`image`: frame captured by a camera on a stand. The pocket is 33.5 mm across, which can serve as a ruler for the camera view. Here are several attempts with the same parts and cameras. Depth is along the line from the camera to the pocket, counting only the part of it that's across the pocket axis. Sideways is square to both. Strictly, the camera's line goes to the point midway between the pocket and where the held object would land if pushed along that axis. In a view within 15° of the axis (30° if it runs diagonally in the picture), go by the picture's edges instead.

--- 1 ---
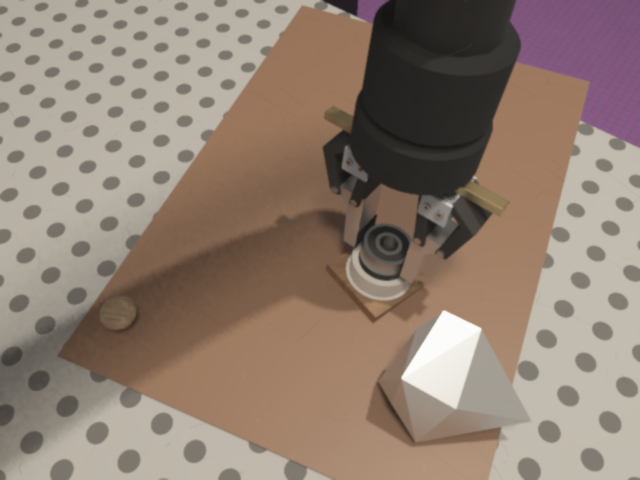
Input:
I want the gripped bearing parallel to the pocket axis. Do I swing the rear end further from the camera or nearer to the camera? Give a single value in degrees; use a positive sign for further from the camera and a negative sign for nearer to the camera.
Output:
1
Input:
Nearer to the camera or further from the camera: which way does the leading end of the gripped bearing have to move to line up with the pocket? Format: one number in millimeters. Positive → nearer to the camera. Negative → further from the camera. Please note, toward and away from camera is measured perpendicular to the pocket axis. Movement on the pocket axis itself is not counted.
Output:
2.2
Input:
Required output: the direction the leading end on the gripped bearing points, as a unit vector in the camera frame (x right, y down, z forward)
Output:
[-0.15, 0.58, 0.80]

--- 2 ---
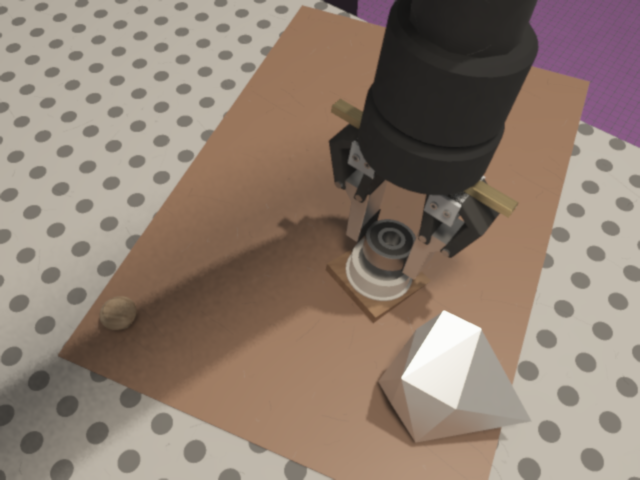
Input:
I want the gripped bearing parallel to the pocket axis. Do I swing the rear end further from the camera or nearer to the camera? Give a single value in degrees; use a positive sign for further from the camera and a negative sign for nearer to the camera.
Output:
-2
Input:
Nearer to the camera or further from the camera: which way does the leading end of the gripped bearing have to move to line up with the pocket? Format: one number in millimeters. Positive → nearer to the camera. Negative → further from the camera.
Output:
2.2
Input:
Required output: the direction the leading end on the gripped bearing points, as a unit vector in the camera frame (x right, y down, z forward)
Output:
[-0.12, 0.63, 0.76]

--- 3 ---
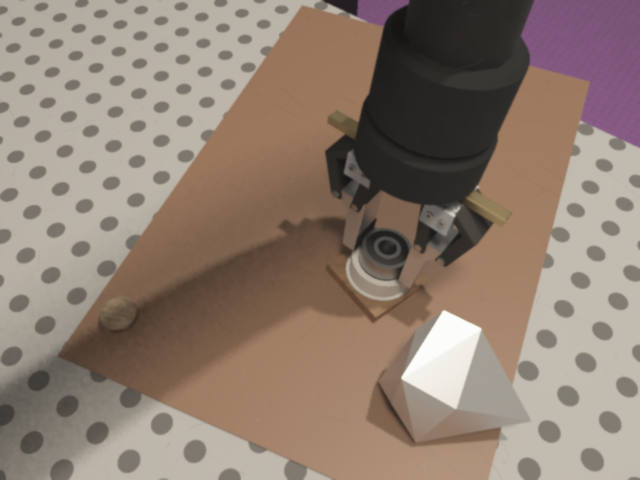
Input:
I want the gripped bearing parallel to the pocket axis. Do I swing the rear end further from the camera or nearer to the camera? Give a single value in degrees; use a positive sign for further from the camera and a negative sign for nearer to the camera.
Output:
0
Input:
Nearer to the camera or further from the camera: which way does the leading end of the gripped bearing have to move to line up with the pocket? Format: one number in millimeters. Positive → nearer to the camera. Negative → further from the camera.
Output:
0.0
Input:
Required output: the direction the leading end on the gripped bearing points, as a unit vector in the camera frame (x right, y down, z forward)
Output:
[-0.11, 0.61, 0.78]

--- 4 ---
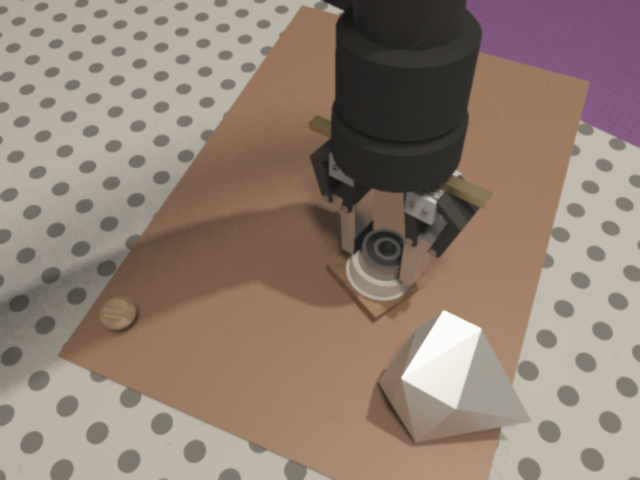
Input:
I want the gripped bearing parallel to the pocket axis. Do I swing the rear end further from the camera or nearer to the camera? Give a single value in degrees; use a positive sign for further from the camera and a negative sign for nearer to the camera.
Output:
1
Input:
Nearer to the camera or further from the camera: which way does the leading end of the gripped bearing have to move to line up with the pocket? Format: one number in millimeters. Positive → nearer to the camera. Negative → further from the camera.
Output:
0.0
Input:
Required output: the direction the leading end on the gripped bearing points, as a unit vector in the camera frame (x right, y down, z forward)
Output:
[-0.12, 0.59, 0.80]

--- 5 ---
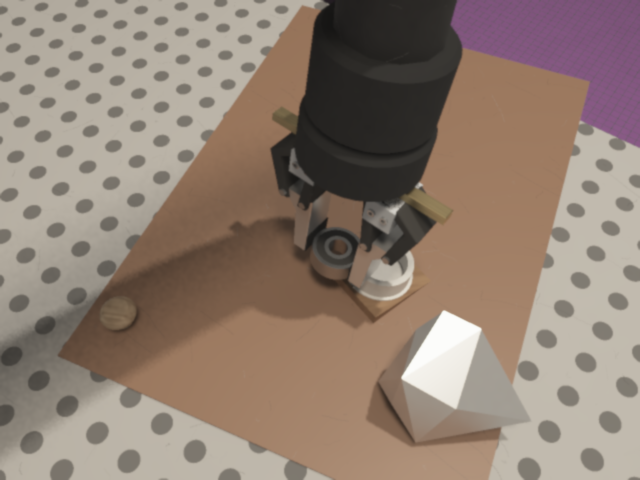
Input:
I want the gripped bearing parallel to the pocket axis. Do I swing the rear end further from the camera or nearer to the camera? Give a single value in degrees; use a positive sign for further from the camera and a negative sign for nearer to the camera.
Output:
1
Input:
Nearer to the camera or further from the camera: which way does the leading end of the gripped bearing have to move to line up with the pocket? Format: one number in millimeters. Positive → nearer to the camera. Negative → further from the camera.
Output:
-10.7
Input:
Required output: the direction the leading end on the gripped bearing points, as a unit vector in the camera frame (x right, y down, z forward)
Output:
[-0.14, 0.59, 0.79]

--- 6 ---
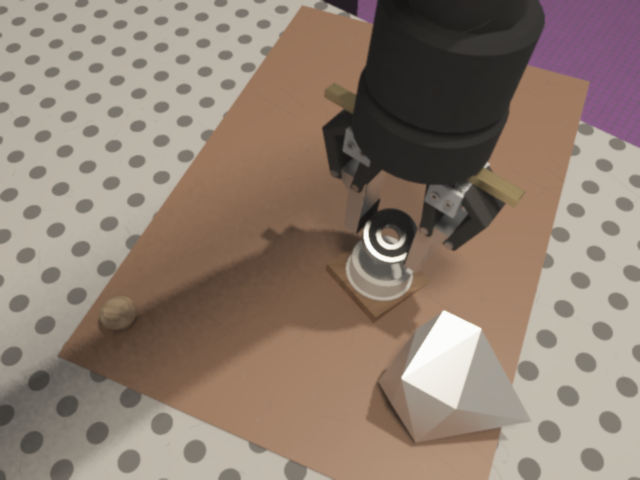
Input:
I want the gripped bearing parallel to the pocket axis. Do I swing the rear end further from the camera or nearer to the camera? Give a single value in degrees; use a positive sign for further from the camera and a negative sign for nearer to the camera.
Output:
28
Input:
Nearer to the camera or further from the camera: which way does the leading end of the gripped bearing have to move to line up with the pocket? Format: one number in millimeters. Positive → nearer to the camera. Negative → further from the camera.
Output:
-4.1
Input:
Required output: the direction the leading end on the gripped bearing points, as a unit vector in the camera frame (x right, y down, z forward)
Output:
[-0.03, 0.17, 0.99]

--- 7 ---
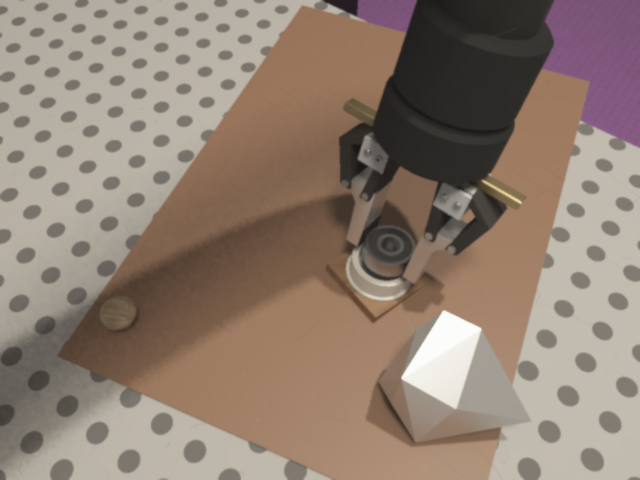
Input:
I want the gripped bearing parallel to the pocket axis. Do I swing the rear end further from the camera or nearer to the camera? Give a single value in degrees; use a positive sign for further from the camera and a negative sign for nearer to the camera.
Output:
-1
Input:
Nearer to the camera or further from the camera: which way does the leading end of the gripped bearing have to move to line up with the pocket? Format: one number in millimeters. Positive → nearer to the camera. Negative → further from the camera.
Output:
0.9
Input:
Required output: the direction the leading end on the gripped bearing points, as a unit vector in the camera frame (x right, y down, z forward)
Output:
[-0.07, 0.64, 0.77]

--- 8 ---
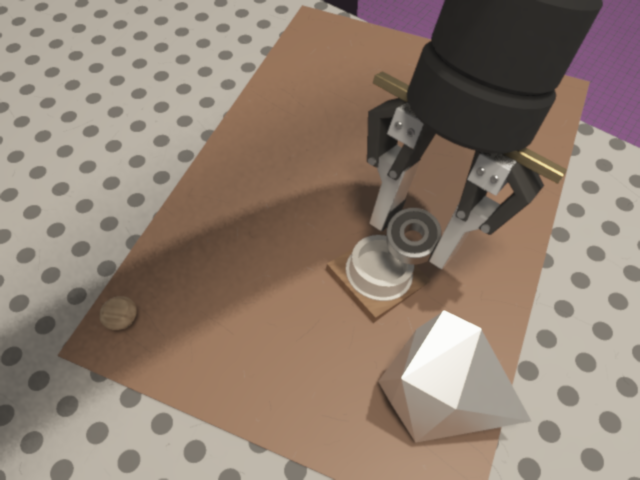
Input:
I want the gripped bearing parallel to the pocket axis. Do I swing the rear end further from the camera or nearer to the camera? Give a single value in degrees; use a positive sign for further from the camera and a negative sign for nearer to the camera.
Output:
19
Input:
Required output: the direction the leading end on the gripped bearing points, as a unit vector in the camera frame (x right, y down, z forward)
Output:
[0.08, 0.37, 0.93]
